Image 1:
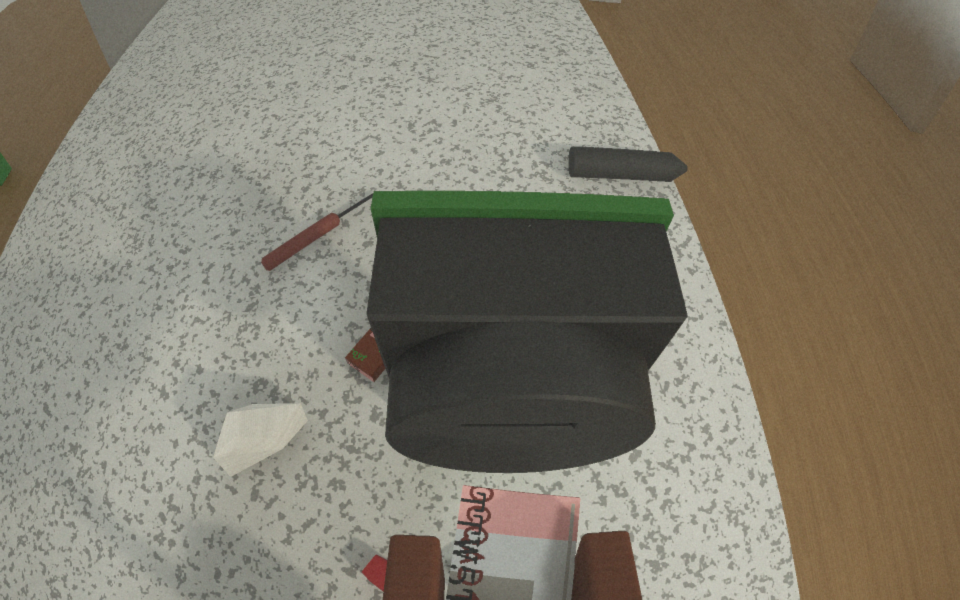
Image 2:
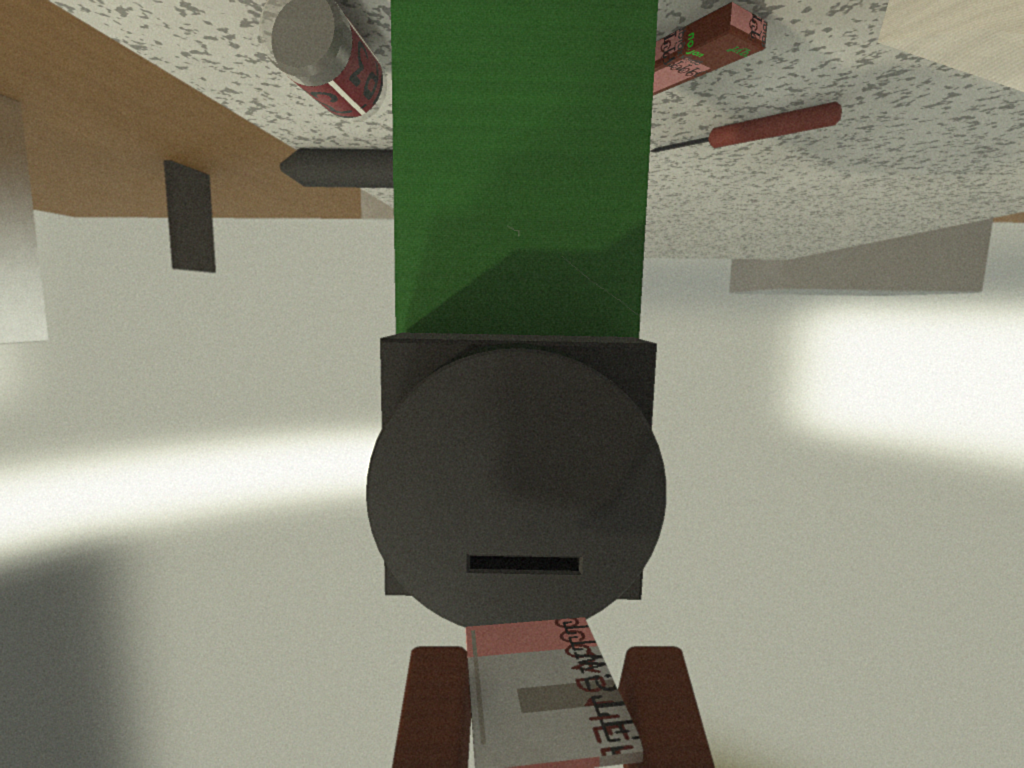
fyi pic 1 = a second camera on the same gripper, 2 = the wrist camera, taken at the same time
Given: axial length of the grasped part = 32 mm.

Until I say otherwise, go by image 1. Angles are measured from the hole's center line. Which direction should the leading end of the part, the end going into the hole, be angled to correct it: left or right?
left
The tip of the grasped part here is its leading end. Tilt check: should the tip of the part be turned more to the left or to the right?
left
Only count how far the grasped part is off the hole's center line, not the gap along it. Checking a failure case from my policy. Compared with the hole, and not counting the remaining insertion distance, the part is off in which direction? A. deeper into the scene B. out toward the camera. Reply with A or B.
B
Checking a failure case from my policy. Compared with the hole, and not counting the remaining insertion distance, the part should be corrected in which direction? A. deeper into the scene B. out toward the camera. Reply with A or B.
A
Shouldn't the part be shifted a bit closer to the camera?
No
